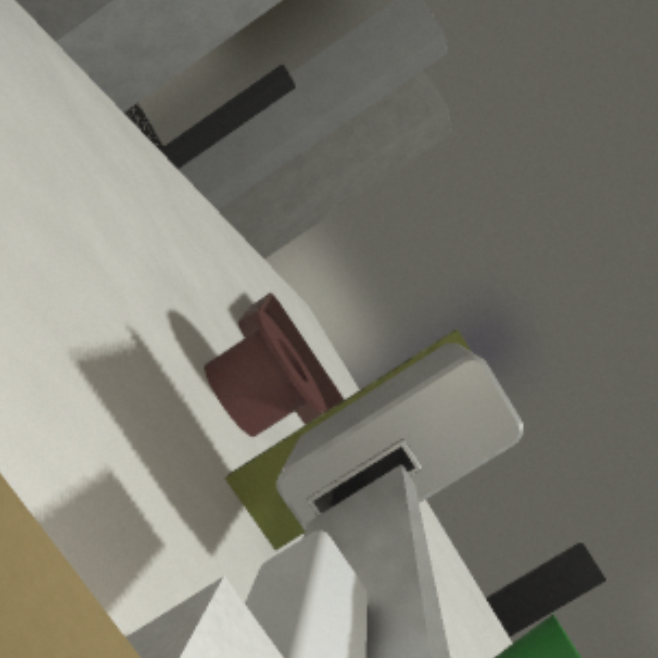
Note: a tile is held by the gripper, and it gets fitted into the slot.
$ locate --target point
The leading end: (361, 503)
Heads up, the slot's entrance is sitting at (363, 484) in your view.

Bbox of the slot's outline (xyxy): [312, 445, 415, 522]
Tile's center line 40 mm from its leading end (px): (356, 561)
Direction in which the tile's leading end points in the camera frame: [-0.01, -0.21, 0.98]
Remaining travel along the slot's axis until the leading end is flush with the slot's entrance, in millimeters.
Hard to tell from nearly end-on: roughly 1 to 21 mm. A side view would settle it.
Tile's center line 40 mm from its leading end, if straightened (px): (357, 561)
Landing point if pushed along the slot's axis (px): (362, 484)
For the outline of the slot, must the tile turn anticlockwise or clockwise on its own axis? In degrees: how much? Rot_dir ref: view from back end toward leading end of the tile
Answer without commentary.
0 deg
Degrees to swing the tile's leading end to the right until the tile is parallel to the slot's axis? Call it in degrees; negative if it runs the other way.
0
